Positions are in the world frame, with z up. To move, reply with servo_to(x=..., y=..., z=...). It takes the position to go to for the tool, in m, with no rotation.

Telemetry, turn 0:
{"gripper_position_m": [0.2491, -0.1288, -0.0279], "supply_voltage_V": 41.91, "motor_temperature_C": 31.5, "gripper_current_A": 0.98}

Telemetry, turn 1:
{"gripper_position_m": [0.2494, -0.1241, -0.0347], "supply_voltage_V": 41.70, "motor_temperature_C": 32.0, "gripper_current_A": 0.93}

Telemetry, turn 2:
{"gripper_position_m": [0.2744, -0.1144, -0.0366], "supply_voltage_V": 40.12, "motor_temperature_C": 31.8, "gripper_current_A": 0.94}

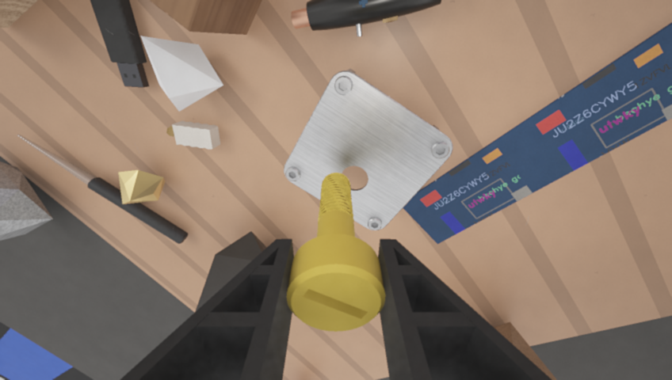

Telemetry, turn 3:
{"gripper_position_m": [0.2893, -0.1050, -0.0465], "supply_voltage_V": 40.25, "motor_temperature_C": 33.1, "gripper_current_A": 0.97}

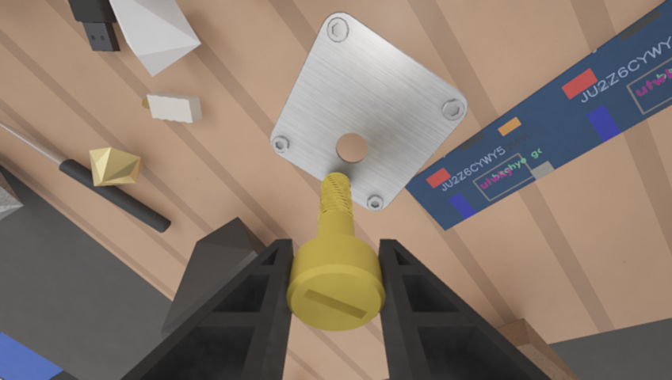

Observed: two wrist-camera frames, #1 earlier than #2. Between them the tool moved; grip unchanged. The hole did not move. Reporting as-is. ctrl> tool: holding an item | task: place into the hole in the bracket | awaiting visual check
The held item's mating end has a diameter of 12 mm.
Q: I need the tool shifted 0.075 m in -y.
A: servo_to(x=0.2893, y=-0.1800, z=-0.0465)

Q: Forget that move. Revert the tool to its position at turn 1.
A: servo_to(x=0.2494, y=-0.1241, z=-0.0347)
